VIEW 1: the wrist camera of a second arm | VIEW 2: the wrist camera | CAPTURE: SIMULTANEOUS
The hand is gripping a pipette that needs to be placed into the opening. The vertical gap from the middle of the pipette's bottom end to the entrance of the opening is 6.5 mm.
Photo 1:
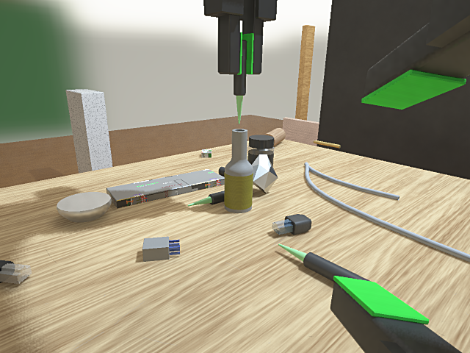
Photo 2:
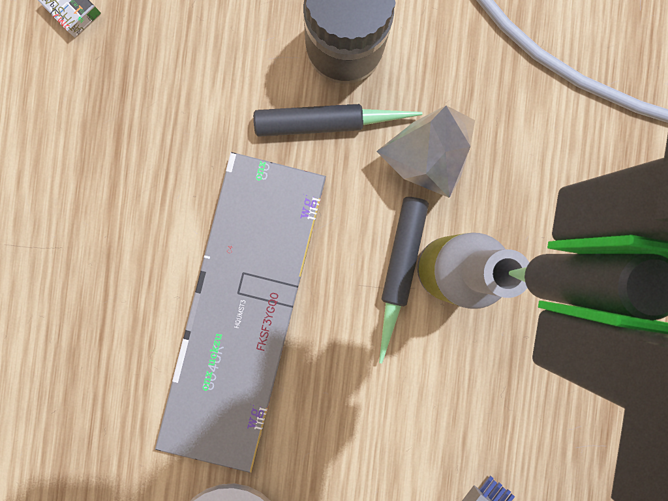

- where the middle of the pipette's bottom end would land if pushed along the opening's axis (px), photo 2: (504, 272)
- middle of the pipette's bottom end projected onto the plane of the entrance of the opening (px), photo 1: (239, 130)
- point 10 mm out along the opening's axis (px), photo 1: (239, 120)
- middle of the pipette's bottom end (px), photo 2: (510, 273)
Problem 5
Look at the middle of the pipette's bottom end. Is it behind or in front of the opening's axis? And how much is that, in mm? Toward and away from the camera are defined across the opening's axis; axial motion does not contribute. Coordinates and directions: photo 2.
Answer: in front, 1.2 mm
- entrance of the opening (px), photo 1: (239, 130)
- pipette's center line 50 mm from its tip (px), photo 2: (585, 280)
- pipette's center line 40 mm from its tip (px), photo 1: (239, 81)
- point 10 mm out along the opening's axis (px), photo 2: (518, 274)
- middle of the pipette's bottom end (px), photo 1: (239, 123)
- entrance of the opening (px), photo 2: (507, 273)
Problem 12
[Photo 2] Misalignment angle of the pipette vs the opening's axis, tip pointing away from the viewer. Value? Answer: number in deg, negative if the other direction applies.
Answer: 0
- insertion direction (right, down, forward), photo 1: [-0.02, 0.94, 0.33]
